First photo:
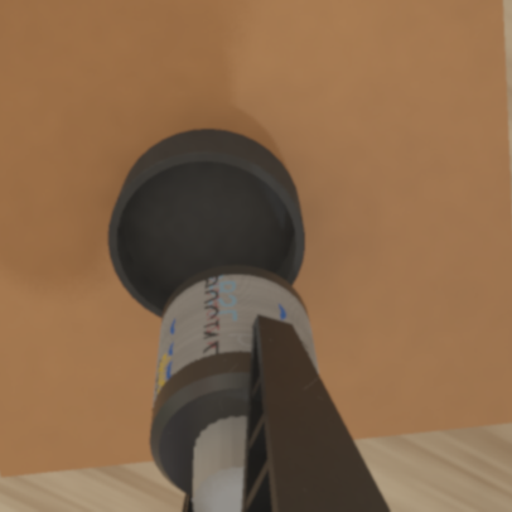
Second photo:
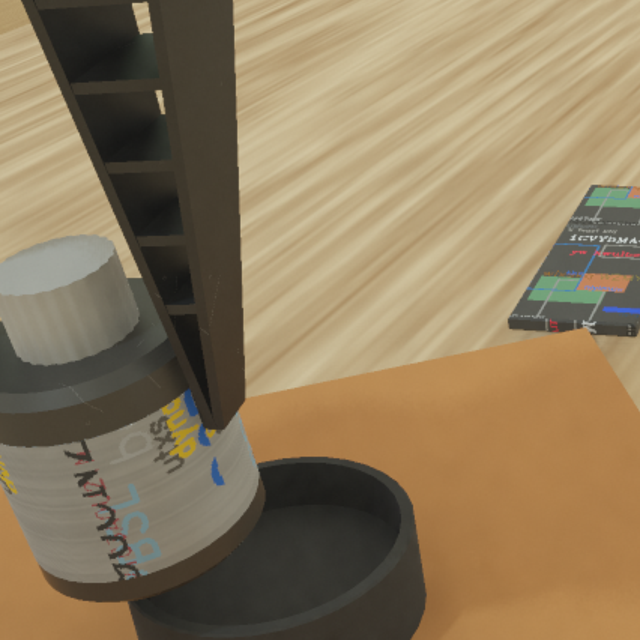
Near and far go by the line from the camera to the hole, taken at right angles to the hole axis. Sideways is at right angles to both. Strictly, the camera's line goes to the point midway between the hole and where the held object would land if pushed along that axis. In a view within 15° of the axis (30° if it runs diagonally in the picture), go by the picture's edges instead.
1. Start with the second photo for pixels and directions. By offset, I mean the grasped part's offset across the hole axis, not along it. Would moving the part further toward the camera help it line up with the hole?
No

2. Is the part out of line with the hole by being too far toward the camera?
Yes

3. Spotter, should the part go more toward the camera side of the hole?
No

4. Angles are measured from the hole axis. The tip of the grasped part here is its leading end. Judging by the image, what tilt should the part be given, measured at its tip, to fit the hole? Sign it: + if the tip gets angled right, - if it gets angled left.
-5°

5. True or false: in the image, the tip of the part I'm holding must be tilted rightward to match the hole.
False

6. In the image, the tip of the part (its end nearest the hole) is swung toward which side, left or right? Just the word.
right

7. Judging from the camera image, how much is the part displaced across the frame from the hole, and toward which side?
17.5 mm toward the left

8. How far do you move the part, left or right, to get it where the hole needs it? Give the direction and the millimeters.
17.5 mm right
